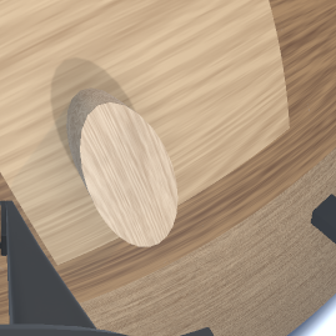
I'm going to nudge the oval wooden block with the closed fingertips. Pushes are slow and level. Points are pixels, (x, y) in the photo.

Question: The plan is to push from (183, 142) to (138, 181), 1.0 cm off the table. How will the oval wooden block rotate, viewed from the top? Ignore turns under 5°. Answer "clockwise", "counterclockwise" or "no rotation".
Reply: clockwise
